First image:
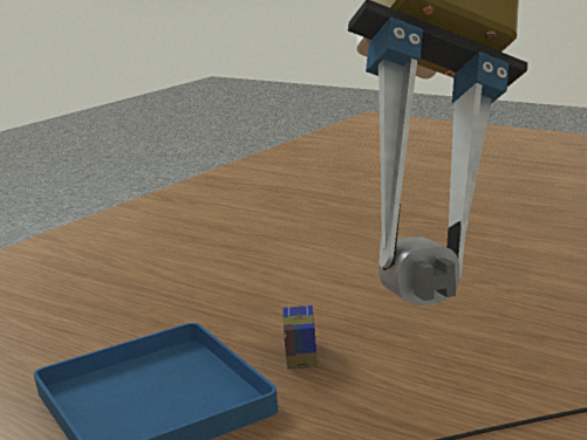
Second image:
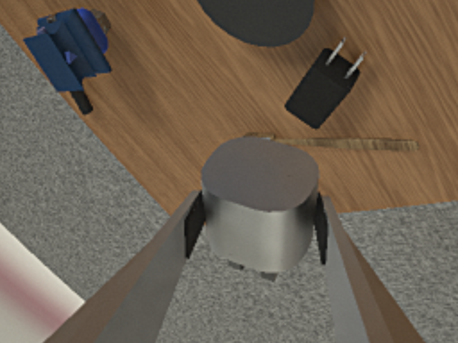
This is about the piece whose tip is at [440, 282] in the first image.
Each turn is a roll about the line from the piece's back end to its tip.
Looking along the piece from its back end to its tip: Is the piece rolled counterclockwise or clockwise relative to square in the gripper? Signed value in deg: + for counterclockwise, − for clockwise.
-21
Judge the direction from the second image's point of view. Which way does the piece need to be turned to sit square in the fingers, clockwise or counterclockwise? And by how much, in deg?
Counterclockwise, 21°
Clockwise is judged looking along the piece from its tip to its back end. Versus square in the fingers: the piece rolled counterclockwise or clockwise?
Counterclockwise
